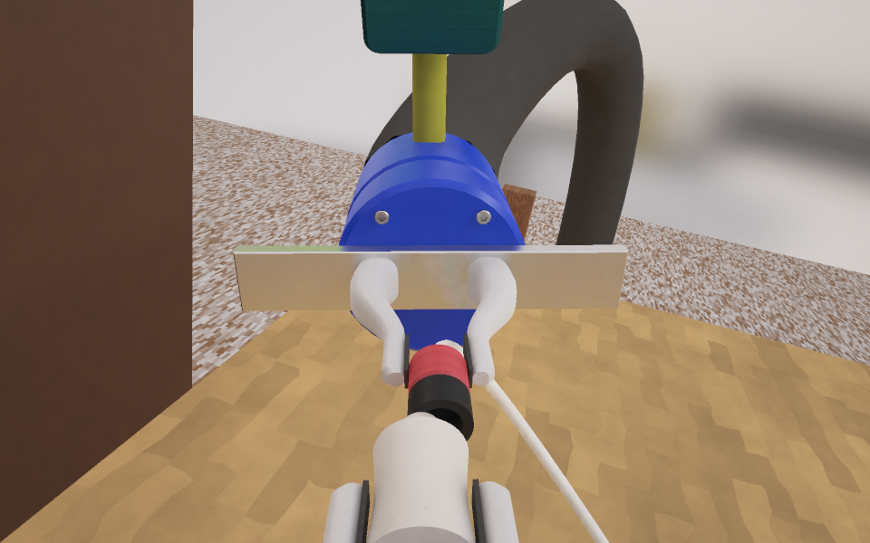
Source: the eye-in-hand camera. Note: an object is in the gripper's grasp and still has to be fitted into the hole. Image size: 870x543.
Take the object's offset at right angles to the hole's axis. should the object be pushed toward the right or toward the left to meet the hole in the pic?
toward the right
